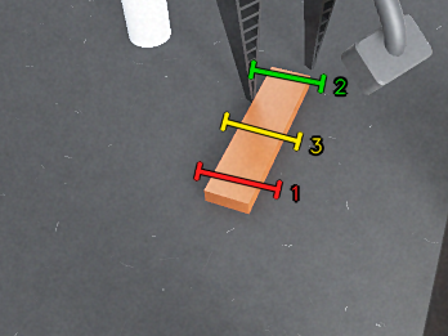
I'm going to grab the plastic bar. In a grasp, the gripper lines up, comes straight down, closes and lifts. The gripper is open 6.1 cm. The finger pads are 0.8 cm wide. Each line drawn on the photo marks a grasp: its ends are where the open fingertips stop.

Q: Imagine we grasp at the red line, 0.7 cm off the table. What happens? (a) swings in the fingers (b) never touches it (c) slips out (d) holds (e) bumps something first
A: d
